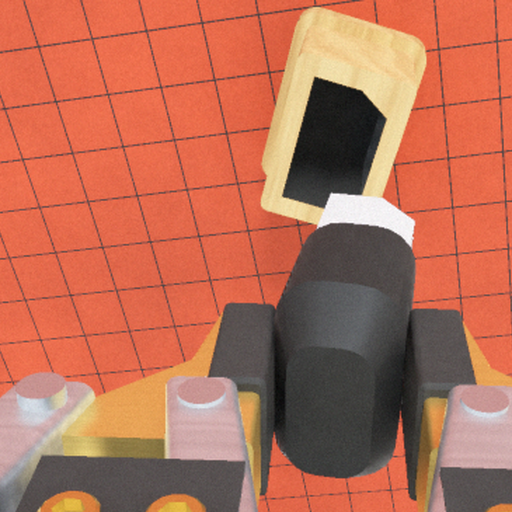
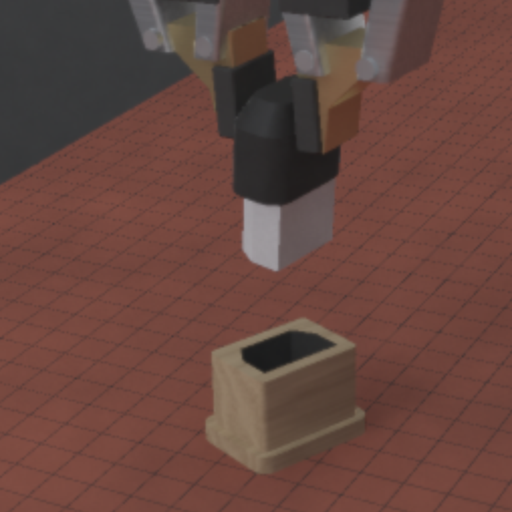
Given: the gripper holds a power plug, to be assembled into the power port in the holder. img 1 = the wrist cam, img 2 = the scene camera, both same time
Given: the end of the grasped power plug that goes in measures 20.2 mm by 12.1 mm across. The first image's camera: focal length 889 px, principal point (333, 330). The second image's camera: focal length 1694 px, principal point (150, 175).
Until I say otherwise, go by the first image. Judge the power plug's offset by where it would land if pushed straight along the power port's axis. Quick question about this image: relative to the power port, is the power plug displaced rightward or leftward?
It's displaced rightward.
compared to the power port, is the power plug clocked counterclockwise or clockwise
counterclockwise
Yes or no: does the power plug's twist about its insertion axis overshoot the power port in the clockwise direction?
No
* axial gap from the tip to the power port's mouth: 20 mm
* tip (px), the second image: (283, 247)
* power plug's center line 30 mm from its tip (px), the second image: (288, 125)
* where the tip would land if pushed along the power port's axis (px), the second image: (285, 326)
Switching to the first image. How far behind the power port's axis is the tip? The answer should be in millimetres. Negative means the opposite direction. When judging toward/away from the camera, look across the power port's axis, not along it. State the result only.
9
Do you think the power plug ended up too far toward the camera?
No
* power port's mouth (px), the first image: (335, 149)
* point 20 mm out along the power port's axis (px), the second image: (281, 267)
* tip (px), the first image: (369, 260)
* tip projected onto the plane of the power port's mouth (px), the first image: (372, 205)
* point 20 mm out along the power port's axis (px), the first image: (327, 201)
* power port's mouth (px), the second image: (283, 349)
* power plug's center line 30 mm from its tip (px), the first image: (340, 372)
